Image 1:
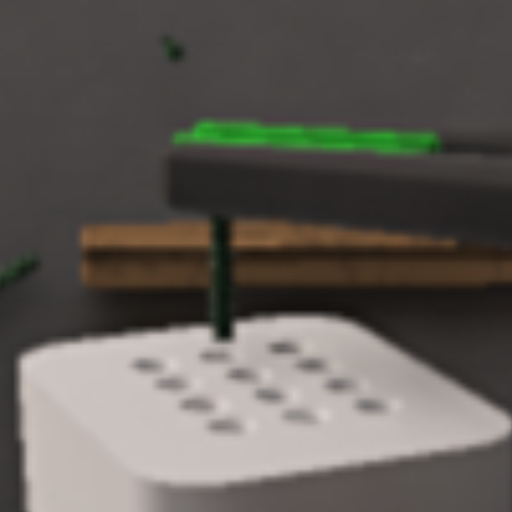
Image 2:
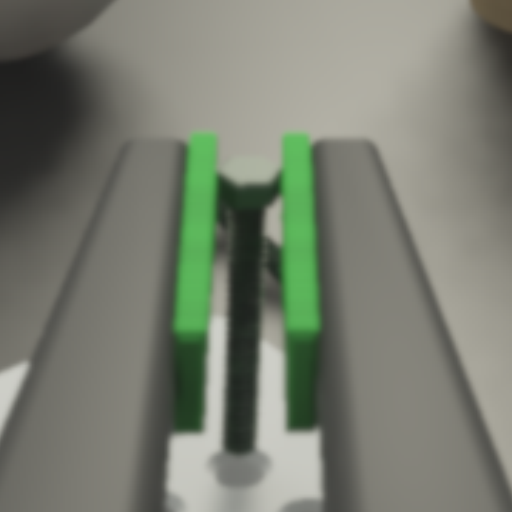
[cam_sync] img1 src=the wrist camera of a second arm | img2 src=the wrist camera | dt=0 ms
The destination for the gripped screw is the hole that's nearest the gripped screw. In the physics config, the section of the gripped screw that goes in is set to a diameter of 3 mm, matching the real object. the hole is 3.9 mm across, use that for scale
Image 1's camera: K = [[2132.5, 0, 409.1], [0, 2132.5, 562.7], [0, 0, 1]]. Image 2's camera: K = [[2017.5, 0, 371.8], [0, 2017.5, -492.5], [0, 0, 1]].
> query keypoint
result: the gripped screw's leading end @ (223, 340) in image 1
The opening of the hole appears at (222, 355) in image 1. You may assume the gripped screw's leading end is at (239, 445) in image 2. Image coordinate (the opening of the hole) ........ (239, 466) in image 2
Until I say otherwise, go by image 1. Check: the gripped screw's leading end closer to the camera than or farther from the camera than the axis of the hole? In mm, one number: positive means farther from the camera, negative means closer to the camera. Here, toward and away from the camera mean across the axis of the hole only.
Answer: -0.1
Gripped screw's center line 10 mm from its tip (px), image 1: (222, 255)
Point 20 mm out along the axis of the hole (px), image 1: (217, 184)
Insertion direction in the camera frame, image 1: [0.00, 0.93, 0.37]
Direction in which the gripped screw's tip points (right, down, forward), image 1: [-0.01, 0.94, 0.35]
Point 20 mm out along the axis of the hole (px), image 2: (243, 224)
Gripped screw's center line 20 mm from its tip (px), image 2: (248, 203)
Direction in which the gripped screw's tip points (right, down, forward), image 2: [-0.05, 0.99, 0.15]
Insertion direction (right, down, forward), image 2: [-0.02, 0.99, 0.15]
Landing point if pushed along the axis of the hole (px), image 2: (238, 468)
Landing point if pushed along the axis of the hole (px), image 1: (224, 355)
